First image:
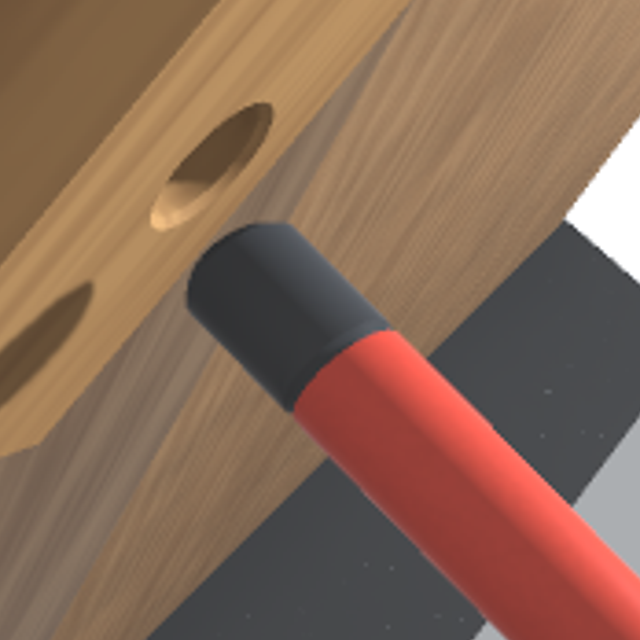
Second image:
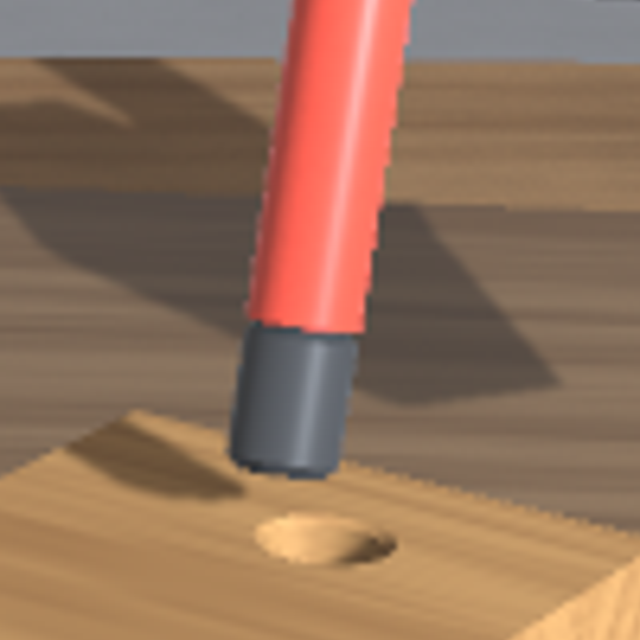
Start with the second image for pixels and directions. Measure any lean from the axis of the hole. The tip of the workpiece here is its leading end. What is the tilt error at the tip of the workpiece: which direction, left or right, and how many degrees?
Left, 4°

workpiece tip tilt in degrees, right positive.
-4

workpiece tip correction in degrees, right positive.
4

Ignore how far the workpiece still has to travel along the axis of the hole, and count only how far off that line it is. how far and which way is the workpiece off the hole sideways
4.0 mm left

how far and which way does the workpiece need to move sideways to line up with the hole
4.0 mm right

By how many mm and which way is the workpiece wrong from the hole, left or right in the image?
4.0 mm left

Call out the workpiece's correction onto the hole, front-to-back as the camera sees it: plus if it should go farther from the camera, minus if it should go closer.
-1.4 mm

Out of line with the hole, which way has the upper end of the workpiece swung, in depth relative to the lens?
Away from the lens

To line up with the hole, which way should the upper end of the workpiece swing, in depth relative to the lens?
Toward the lens
